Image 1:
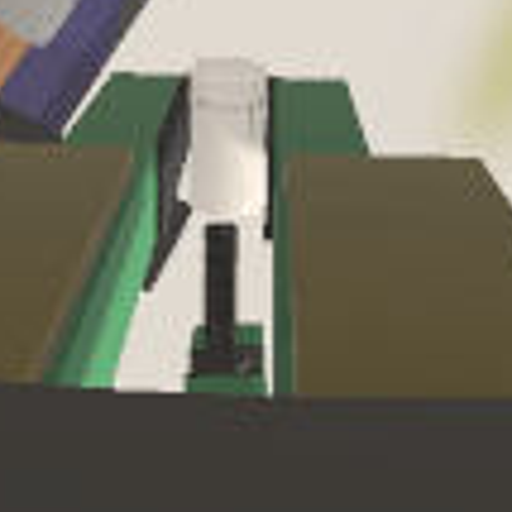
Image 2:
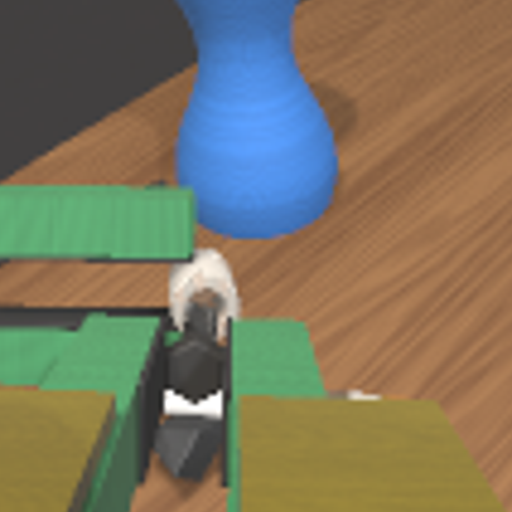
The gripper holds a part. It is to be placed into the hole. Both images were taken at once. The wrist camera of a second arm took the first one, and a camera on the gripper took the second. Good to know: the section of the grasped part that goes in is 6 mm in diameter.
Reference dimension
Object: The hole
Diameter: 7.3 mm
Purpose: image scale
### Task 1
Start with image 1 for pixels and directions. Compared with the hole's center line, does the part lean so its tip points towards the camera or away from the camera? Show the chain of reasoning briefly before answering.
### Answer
Tip at (221, 226)
20 mm back along its center line: (219, 335)
If it were straight, that would be at (219, 330)
The difference has a component of 4.9 px towards the camera
At about 2.75 px/mm, that's 4.9 / 2.75 = 1.8 mm
Its back end leans asin(1.8 / 20) = 5° that way, so its tip points away from the camera
Final answer: away
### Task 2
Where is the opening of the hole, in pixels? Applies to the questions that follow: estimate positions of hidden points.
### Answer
(226, 203)
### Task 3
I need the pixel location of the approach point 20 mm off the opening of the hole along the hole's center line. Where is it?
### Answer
(224, 308)
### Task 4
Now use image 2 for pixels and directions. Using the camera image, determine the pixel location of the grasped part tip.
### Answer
(201, 319)
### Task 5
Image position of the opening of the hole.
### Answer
(206, 309)
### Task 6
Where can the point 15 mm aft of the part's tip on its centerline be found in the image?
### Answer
(198, 344)
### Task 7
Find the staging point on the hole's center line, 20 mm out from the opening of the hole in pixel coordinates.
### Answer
(213, 342)
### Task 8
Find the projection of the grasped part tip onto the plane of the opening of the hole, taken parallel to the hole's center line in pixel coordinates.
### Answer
(200, 313)
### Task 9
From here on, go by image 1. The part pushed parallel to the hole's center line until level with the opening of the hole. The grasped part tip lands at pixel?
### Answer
(221, 205)
